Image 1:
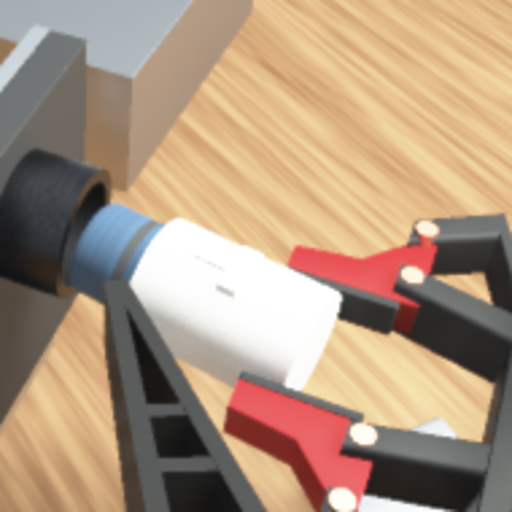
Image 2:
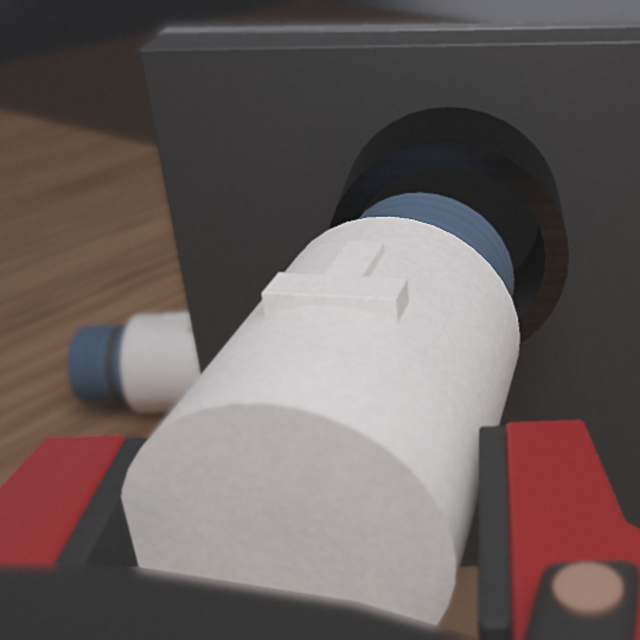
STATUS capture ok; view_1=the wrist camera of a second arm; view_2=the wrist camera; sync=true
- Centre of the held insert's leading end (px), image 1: (95, 246)
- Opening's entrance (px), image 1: (85, 234)
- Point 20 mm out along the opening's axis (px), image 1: (166, 261)
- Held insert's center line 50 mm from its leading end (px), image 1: (297, 347)
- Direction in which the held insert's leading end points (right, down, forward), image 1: [-0.81, -0.40, 0.42]
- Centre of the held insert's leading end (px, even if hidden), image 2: (428, 272)
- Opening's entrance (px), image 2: (448, 260)
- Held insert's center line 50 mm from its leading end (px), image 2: (299, 525)
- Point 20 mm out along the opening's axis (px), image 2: (442, 331)
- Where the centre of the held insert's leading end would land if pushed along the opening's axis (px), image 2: (430, 260)
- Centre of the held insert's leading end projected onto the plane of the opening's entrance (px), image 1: (80, 241)

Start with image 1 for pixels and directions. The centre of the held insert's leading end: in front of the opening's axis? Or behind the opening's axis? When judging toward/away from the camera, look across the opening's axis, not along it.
In front

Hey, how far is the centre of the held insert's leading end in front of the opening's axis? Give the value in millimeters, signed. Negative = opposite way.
1.6

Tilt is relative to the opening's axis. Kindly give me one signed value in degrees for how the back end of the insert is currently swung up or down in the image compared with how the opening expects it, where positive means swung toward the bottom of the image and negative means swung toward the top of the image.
+8°

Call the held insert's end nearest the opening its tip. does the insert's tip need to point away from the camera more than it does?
no

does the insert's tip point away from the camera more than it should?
yes
